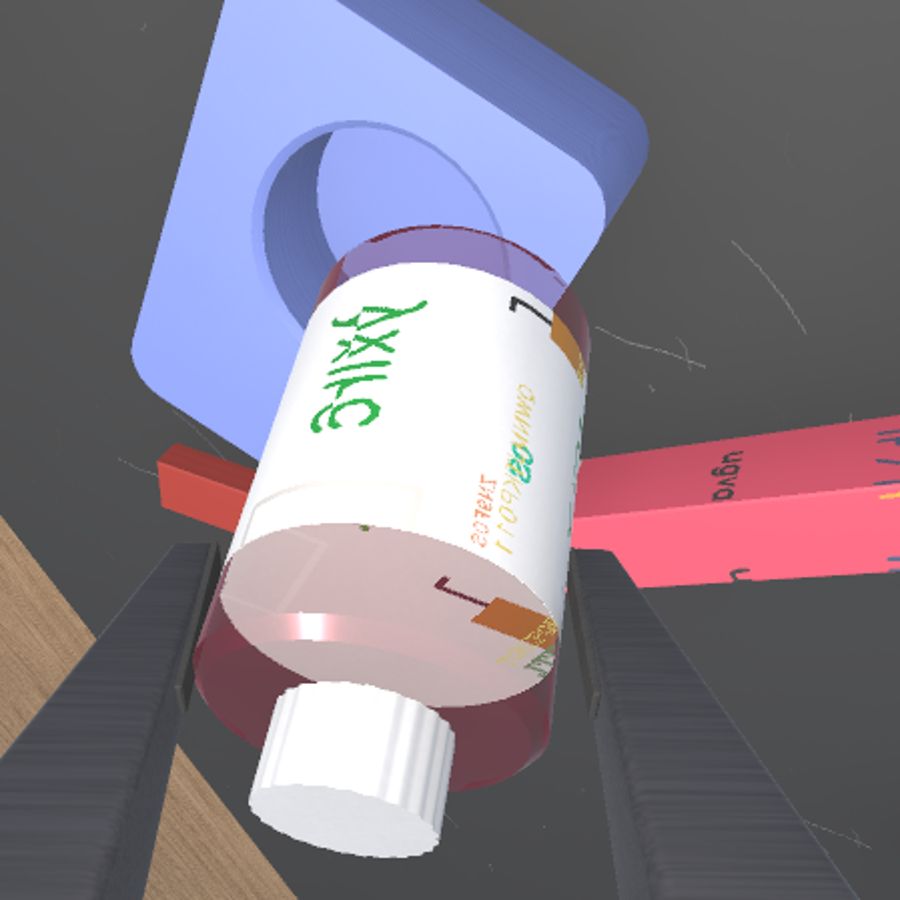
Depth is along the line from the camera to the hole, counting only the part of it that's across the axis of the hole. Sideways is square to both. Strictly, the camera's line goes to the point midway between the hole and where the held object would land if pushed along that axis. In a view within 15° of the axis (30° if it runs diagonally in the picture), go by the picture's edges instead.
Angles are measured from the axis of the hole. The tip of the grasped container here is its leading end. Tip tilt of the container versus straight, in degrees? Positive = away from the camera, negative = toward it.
-4°

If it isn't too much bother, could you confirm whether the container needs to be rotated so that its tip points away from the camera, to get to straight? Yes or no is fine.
Yes

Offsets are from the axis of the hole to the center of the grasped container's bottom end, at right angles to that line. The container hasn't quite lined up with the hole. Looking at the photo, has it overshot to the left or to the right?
It has overshot to the right.

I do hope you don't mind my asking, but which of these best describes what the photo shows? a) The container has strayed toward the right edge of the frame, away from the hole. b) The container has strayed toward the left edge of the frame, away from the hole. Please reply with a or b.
a

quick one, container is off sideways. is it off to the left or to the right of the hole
to the right

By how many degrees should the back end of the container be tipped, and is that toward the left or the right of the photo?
17°, toward the left.

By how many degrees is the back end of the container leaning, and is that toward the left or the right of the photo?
17°, toward the right.

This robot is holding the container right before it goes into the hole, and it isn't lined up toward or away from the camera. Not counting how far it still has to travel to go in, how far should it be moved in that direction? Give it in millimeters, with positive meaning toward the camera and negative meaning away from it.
-22.9 mm

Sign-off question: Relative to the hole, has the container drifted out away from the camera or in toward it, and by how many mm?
In toward the camera, 22.9 mm
